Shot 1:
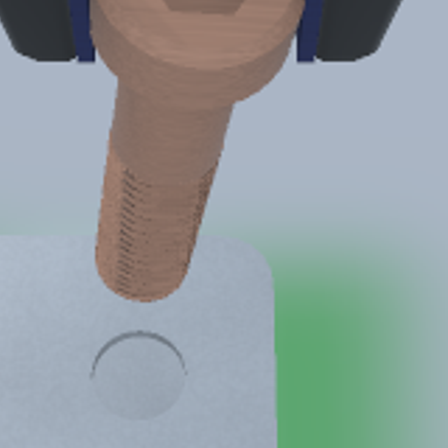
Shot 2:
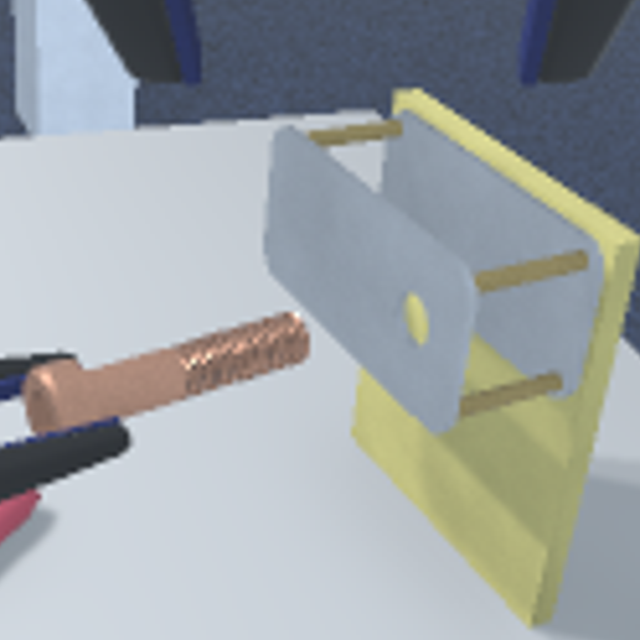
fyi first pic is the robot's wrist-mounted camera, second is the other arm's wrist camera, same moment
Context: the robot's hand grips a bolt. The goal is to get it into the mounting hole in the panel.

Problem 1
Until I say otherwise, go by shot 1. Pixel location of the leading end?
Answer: (141, 259)

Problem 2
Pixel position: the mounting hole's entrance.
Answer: (138, 375)

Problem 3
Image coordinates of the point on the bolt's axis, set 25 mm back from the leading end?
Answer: (160, 166)

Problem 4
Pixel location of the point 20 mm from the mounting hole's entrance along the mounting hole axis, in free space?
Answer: (133, 325)

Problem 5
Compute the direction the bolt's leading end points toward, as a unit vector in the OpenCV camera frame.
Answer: [-0.12, 0.39, 0.91]

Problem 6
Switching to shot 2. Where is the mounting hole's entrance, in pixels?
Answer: (411, 319)

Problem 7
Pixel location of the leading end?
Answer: (295, 336)

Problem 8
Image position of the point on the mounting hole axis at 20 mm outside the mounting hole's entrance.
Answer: (340, 336)

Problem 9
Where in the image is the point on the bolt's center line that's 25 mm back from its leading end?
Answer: (201, 365)

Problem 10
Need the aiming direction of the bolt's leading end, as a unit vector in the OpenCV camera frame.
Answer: [0.78, -0.22, 0.59]

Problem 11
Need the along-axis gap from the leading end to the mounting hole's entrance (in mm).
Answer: 32.9

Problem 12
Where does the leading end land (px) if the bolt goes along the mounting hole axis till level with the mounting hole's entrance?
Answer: (417, 309)

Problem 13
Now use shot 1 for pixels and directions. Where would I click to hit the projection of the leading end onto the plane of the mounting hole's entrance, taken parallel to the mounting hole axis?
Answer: (149, 349)

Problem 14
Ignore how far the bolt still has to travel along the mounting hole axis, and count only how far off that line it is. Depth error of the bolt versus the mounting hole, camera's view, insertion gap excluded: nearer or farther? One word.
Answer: farther

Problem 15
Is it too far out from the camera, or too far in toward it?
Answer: Too far out from the camera, 3.7 mm.

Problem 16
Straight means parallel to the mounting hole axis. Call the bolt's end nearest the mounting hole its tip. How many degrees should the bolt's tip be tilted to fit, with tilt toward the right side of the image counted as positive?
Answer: 7°

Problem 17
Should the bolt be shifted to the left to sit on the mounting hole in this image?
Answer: Yes

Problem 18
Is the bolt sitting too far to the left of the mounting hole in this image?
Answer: No
